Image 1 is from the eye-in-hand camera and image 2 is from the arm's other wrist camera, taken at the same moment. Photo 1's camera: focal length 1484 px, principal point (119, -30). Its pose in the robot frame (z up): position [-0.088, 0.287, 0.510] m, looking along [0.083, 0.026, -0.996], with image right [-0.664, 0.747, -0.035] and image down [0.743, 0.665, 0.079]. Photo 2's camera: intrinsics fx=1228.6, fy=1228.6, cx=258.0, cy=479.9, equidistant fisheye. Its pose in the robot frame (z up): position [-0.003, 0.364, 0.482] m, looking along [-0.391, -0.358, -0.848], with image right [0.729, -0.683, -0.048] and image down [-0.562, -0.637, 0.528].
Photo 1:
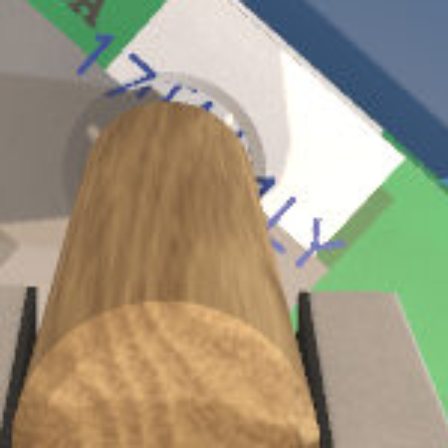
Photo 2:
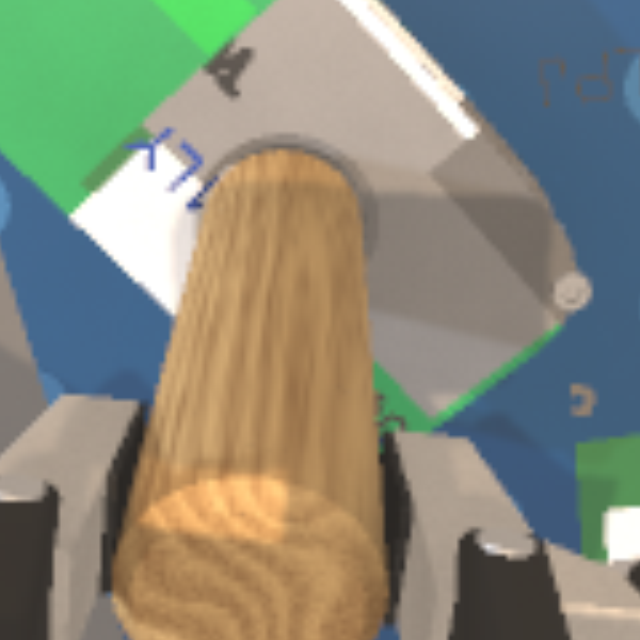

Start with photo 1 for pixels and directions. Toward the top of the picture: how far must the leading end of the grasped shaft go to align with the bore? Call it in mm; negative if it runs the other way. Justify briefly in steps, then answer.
Tip at (168, 183), bore at (164, 172)
Gap along the axis ≈ 2.4 mm
Pushed straight in, it lands at (168, 179)
Its miss has a component of 7.1 px toward the bottom of the picture
Scale that way ≈ 6.7 px/mm
Offset = 7.1 / 6.7 = 1.1 mm
Final answer: +1.1
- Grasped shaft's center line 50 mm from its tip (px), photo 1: (167, 282)
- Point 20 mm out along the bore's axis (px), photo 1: (163, 204)
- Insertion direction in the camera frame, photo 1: [0.04, -0.08, 1.00]
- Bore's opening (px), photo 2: (286, 222)
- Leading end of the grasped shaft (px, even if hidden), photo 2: (282, 221)
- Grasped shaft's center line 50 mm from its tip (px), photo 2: (270, 360)
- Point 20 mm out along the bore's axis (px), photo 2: (282, 269)
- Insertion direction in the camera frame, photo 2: [0.05, -0.53, 0.85]
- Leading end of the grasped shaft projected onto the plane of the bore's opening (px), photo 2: (283, 216)
